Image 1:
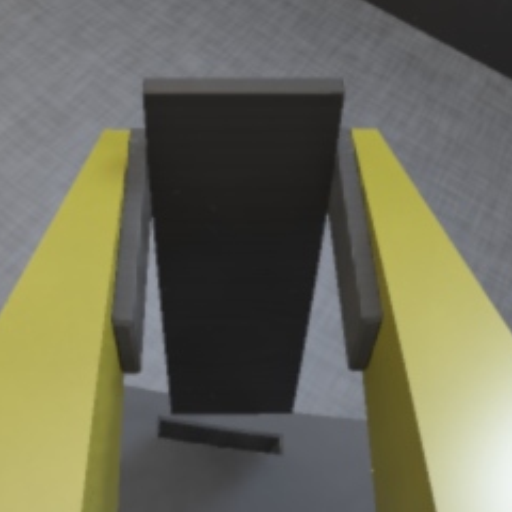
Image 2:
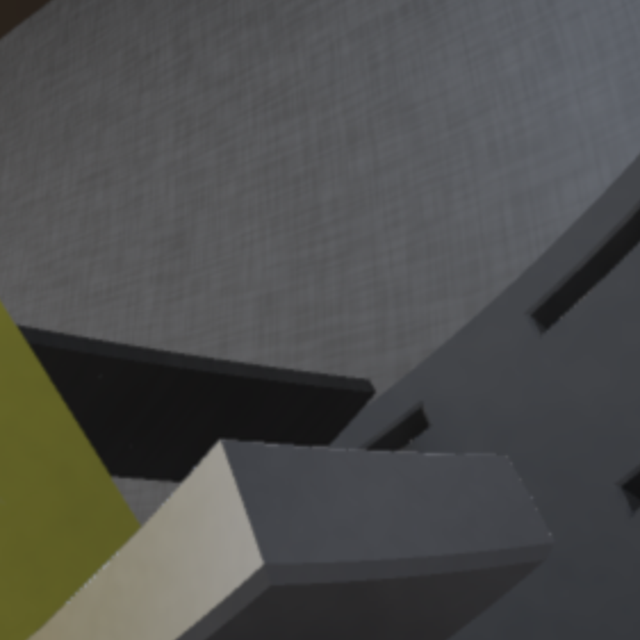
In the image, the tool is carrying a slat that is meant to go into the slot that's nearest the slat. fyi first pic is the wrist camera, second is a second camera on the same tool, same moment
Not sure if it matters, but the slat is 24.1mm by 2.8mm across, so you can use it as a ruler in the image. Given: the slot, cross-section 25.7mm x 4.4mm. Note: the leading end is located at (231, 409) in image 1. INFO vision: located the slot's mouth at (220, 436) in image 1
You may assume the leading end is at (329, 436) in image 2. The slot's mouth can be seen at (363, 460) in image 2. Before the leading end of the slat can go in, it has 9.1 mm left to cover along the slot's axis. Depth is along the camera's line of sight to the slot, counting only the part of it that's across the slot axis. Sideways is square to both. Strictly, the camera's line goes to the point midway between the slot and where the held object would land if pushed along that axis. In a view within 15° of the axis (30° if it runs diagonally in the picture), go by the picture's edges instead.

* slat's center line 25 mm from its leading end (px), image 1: (234, 352)
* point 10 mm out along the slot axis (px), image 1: (232, 413)
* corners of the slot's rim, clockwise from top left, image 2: (303, 490), (419, 405), (427, 425), (308, 510)
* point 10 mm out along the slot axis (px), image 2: (328, 443)
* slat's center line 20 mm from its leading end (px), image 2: (233, 428)
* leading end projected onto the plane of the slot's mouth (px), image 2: (360, 452)
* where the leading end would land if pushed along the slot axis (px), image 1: (221, 430)
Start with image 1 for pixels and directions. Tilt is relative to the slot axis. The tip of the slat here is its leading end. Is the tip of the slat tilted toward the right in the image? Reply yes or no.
yes
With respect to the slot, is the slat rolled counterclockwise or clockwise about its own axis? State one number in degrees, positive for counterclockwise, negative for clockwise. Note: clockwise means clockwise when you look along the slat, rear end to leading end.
+4
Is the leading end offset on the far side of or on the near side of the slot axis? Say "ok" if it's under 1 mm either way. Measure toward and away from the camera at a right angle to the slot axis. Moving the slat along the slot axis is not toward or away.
far side
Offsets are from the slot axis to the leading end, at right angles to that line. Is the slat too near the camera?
No
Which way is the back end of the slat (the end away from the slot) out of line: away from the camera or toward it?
Toward it
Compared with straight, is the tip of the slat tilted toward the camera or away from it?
The tip is tilted 12° away from the camera.
